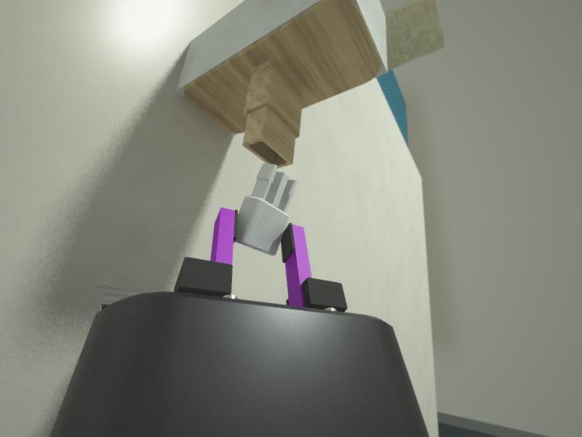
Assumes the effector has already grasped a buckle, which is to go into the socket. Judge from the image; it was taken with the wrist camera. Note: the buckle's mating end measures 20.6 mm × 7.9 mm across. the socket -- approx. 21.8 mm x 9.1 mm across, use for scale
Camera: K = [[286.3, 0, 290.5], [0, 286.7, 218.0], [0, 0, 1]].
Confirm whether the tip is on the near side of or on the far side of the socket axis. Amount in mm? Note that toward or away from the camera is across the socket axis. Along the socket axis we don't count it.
near side, 4.2 mm
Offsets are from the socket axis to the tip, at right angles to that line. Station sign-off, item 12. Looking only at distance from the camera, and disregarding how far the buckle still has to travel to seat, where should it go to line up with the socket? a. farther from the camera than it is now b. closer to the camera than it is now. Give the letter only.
a
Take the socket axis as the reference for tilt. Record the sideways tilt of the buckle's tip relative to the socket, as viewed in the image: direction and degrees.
Right, 13°
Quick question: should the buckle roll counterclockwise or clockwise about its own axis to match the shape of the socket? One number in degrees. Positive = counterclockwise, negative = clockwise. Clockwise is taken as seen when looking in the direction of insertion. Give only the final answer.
1
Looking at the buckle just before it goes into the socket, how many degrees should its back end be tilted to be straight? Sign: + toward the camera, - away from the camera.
+12°
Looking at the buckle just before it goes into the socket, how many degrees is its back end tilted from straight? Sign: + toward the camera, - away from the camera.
-12°
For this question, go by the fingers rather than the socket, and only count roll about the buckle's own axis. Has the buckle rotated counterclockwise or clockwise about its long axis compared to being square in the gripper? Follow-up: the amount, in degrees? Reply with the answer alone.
clockwise, 30°
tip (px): (280, 173)
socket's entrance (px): (268, 154)
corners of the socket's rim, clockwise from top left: (247, 145), (261, 140), (288, 163), (274, 166)
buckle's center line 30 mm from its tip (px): (259, 231)
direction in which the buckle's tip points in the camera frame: [0.33, -0.93, 0.16]
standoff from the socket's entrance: 11.7 mm
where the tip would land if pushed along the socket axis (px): (283, 152)
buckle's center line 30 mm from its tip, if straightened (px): (273, 232)
